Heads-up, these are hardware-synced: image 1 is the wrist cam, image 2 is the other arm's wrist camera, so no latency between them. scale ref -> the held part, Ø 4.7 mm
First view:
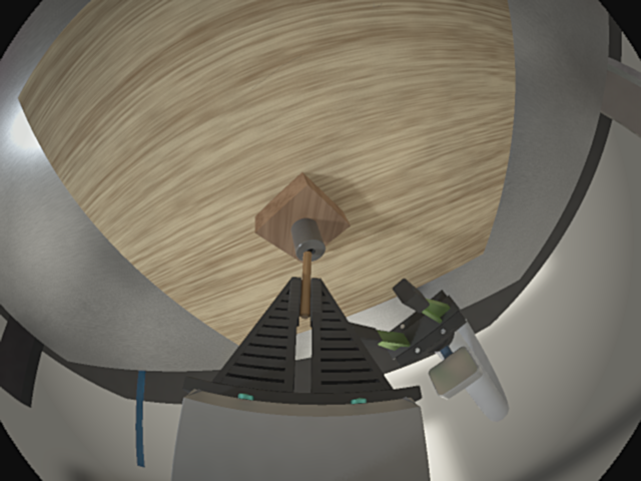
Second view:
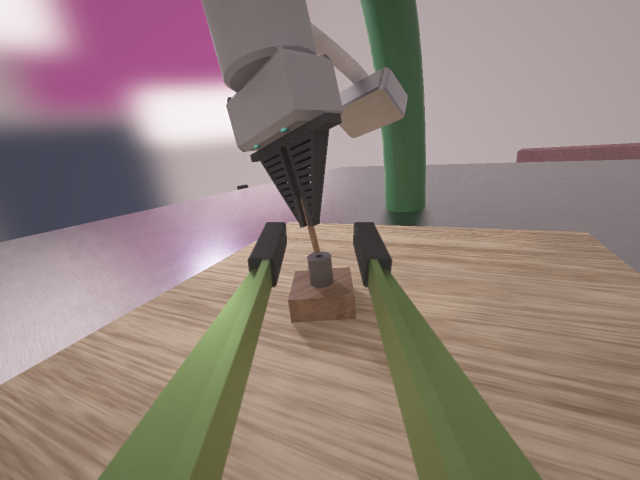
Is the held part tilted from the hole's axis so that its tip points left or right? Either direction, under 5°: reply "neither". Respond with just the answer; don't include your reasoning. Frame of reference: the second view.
Right

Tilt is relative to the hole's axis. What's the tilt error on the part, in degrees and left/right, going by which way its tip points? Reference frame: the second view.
8° right

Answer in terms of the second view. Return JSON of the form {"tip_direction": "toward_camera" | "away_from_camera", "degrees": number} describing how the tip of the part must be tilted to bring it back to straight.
{"tip_direction": "away_from_camera", "degrees": 10}

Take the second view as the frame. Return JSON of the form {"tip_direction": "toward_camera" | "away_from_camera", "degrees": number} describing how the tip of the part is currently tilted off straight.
{"tip_direction": "toward_camera", "degrees": 10}

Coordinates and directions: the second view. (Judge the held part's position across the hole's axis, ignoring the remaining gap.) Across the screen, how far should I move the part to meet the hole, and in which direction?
1 mm to the right
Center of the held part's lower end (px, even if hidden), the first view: [307, 253]
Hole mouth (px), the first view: [311, 251]
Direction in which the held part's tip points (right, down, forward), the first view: [-0.01, -0.64, 0.77]
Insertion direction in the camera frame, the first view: [-0.23, -0.65, 0.73]
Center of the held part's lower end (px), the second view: [317, 252]
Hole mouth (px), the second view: [319, 256]
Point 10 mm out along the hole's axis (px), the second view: [317, 242]
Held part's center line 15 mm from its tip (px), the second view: [312, 232]
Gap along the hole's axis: 2 mm
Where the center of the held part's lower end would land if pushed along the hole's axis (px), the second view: [317, 254]
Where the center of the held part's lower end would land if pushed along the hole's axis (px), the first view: [306, 251]

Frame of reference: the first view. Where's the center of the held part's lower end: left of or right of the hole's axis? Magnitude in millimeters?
Left, 2 mm
